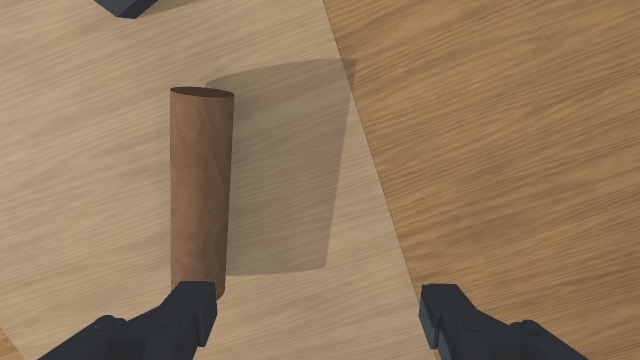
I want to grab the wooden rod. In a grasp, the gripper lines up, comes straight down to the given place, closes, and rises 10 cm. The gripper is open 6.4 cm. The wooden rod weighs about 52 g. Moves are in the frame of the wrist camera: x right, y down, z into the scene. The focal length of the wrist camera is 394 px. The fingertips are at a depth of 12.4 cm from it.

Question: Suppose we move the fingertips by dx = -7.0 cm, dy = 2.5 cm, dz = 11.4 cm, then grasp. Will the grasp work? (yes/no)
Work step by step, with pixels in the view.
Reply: Open fingertips: (150, 282) and (256, 283)
Their height above the table: 1.2 cm
Way in: clear.
The fingers overlap it by 1.9 cm from their tips.
Width at the pads: 3.0 cm
Once gripped, the pads press on it head-on.
Weight: about 52 g
Center of mass: (200, 199), 5.6 cm horizontally from the middle of where it's gripped
The pads can hold that.
Answer: yes

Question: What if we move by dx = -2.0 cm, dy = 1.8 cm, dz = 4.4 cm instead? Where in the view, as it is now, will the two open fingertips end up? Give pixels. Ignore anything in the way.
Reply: (197, 308) and (347, 309)

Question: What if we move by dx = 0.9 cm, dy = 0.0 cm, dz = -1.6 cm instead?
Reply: (235, 314) and (467, 317)

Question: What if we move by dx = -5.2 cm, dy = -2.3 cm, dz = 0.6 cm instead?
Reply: (62, 223) and (256, 226)

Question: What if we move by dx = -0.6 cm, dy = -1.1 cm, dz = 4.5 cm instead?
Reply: (231, 240) and (380, 241)
